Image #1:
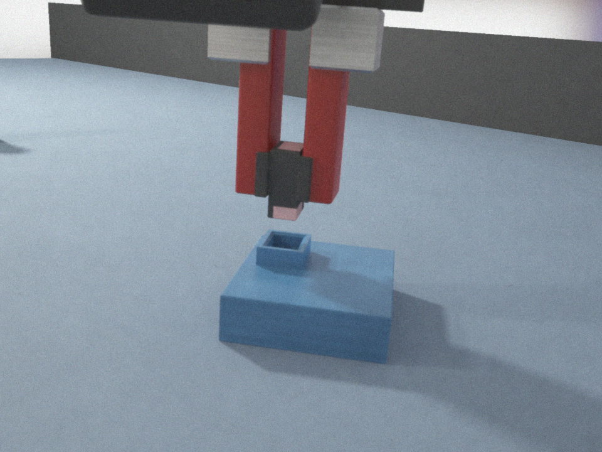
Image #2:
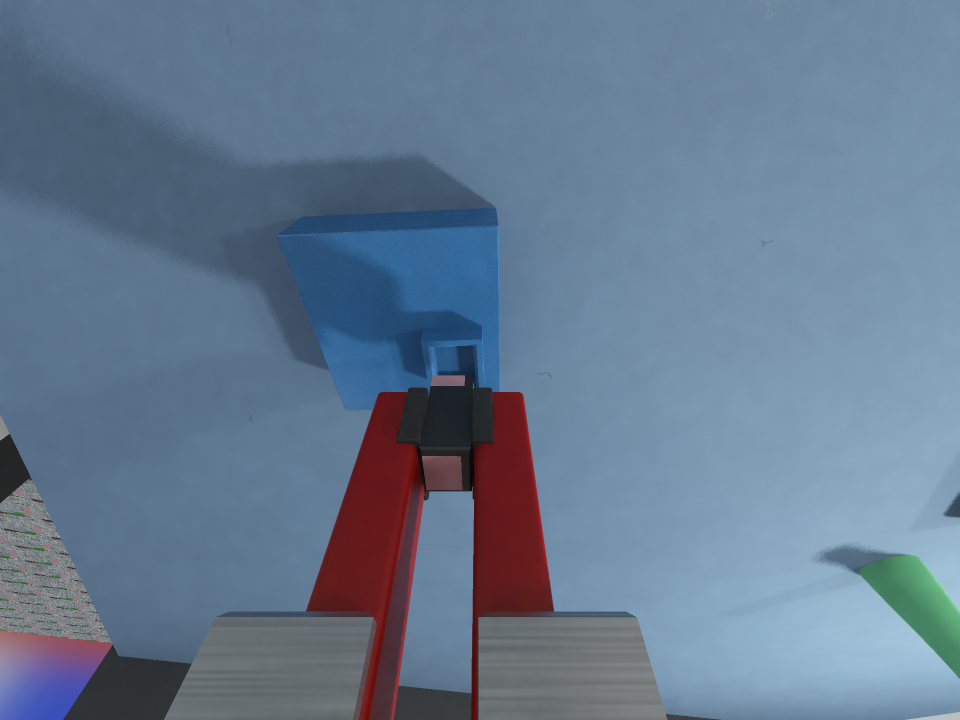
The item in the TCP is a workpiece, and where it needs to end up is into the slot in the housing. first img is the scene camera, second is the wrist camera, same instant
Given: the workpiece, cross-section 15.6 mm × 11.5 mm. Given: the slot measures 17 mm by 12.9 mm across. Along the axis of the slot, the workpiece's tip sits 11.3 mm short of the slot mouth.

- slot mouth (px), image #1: (285, 240)
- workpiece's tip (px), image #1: (286, 213)
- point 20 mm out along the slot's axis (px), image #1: (288, 193)
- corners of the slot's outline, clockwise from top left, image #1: (273, 231), (303, 235), (297, 249), (265, 245)
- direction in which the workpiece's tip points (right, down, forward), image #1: [-0.06, 0.93, 0.37]
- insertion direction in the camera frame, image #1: [-0.07, 0.95, 0.31]
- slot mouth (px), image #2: (454, 369)
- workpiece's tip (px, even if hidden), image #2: (454, 395)
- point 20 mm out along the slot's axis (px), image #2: (450, 414)
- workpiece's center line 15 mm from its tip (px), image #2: (450, 431)
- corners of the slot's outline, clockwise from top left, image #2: (431, 349), (473, 347), (475, 388), (437, 389)
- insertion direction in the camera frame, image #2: [0.00, -0.61, 0.79]
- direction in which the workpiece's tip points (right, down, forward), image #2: [0.00, -0.56, 0.83]
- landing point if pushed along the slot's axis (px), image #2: (456, 371)
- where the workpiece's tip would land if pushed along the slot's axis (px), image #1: (284, 239)

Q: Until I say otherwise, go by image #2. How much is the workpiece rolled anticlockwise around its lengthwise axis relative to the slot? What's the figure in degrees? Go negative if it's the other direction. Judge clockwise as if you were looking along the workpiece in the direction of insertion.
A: -3

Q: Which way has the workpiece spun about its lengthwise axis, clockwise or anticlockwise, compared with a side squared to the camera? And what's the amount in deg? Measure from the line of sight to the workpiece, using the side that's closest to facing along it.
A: 7 degrees anticlockwise

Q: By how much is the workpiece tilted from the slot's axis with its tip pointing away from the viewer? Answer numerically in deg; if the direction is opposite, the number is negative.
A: 4

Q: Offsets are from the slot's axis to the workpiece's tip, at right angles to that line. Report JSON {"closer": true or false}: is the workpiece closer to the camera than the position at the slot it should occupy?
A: {"closer": false}

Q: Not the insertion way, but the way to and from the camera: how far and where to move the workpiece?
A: 0.7 mm closer to the camera
